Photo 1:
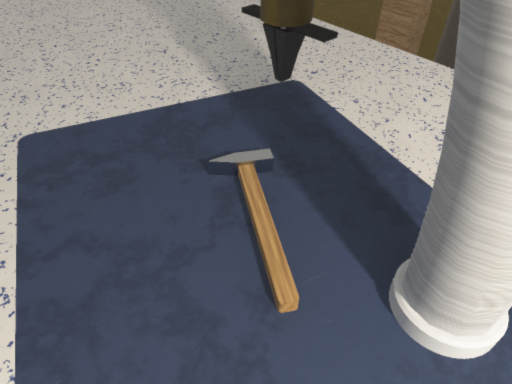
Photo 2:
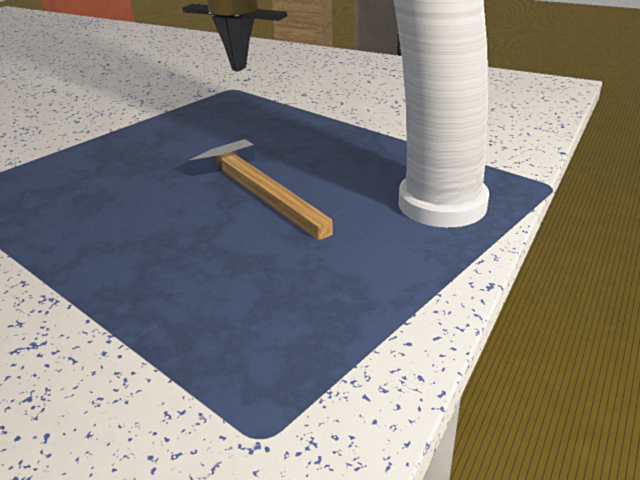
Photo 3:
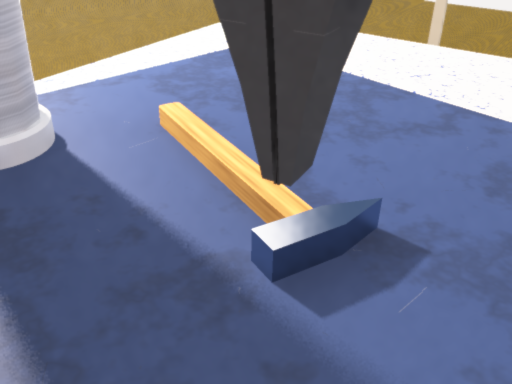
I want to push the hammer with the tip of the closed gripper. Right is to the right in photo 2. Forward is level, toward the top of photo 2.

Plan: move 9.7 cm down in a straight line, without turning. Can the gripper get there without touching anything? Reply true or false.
false
